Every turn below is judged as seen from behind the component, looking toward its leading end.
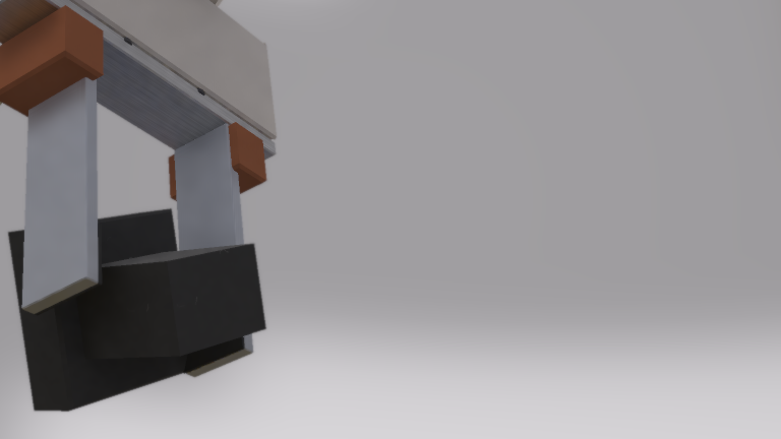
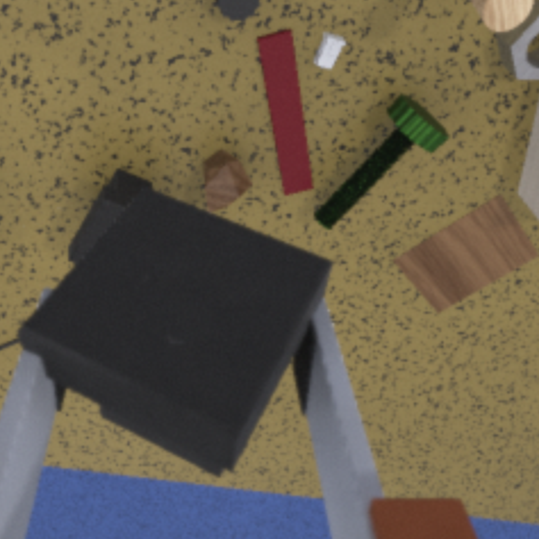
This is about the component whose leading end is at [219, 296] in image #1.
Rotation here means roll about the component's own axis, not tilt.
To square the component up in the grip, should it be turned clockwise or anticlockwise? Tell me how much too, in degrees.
28.2 deg anticlockwise
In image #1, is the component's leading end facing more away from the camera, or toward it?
Toward
